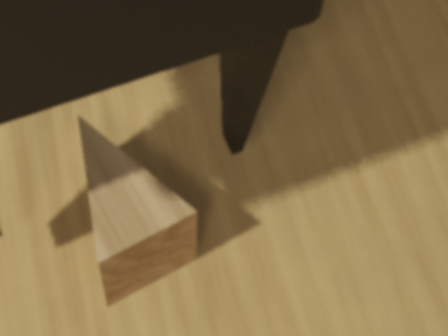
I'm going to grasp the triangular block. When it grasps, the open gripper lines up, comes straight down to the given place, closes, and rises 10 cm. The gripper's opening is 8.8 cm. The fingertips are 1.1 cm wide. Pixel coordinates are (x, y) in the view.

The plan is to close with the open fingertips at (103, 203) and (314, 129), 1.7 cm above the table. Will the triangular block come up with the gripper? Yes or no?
No
